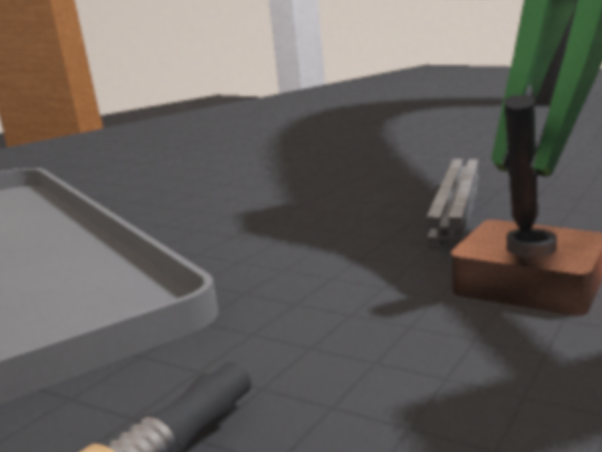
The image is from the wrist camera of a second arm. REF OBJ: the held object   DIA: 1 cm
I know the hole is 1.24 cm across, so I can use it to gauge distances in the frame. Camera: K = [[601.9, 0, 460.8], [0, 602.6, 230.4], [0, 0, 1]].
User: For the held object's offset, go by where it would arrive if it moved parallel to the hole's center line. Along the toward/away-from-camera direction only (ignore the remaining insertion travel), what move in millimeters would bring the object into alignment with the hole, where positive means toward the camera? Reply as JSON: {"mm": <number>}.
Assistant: {"mm": 7}
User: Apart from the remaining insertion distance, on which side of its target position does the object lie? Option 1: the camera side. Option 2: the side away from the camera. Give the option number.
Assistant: 2
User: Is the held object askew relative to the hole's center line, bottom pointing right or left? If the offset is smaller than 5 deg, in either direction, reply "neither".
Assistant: neither
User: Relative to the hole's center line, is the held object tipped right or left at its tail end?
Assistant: Left
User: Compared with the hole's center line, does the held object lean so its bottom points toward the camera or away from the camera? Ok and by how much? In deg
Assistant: 18.1 deg away
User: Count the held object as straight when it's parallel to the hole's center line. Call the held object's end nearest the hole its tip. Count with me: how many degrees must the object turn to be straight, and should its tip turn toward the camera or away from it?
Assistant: 18.1 degrees, toward the camera.
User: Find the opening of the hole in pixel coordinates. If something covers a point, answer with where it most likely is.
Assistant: [531, 236]
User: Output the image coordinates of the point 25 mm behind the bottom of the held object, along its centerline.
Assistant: [522, 170]
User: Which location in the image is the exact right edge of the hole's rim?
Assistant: [548, 236]
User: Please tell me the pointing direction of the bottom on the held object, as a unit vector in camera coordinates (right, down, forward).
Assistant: [0.10, 0.78, 0.61]
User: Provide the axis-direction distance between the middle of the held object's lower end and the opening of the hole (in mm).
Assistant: 1
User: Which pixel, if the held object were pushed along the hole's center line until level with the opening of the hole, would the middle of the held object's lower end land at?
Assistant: [525, 229]
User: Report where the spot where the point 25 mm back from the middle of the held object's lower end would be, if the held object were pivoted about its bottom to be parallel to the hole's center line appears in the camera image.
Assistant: [527, 161]
